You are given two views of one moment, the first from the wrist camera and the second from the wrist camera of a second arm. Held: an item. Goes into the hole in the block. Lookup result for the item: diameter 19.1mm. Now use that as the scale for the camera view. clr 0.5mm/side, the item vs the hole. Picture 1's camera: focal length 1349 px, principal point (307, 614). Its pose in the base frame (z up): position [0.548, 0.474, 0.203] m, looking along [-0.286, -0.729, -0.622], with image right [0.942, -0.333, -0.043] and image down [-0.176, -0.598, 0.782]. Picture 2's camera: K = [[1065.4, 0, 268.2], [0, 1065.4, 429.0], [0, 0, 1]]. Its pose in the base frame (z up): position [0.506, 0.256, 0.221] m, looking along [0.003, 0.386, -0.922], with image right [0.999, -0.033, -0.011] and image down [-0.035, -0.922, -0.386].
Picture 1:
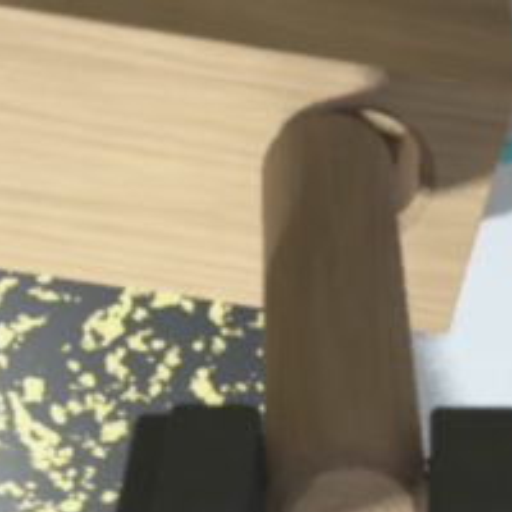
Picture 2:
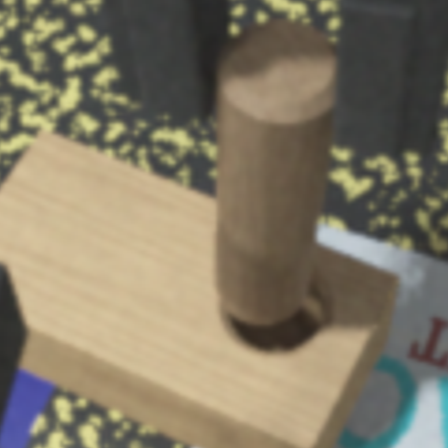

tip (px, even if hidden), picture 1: (326, 165)
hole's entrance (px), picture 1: (354, 179)
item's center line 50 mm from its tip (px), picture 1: (340, 401)
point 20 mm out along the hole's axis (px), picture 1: (351, 263)
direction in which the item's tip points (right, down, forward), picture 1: [-0.03, -0.79, 0.62]
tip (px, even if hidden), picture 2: (261, 287)
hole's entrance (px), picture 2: (276, 305)
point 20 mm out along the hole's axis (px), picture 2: (276, 252)
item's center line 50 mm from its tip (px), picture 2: (275, 139)
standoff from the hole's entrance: 0.07 cm
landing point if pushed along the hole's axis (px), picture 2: (261, 289)
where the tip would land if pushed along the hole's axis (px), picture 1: (326, 162)
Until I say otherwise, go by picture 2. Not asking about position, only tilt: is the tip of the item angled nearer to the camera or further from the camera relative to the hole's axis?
further
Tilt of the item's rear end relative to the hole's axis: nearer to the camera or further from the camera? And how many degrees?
nearer, 1.7°
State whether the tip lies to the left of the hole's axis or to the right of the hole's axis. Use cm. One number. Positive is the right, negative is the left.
-0.31
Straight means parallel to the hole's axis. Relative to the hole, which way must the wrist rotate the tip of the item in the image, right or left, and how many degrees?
Right, 3.6 degrees
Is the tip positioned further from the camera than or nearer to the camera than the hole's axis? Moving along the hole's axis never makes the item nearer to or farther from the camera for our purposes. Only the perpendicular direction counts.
further
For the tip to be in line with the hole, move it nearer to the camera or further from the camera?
nearer
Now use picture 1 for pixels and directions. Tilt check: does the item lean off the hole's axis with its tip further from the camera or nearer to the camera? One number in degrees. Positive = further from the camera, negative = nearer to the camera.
-0.4
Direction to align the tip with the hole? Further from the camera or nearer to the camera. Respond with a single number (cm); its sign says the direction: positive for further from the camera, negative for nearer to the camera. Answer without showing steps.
0.25
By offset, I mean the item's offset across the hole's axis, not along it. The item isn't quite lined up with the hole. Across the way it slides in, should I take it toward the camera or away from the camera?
away
